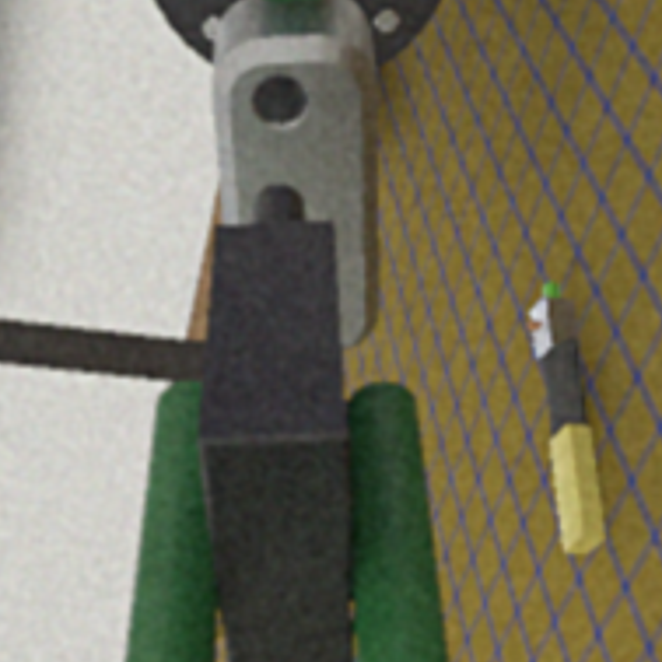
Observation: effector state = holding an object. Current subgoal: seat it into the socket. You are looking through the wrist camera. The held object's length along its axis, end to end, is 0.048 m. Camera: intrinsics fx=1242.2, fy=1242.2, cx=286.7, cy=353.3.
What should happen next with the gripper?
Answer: It's lined up and straight, so slide it straight in.
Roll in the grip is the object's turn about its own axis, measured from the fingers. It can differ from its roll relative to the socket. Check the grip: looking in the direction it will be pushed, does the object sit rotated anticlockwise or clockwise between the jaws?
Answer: It sits rotated anticlockwise between the jaws.
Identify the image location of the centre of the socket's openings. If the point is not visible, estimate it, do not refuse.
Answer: [286, 198]
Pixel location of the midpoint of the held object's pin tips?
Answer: [285, 307]
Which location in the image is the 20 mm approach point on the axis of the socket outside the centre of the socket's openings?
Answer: [286, 283]
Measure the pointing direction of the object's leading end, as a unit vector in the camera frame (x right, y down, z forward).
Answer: [0.00, -0.62, 0.78]
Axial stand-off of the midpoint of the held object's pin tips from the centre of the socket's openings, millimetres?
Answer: 25.5 mm
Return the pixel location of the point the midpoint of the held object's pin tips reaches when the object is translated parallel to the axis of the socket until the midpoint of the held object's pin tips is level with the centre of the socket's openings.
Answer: [285, 197]
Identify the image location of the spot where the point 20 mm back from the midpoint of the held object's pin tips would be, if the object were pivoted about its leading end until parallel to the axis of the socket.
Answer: [285, 417]
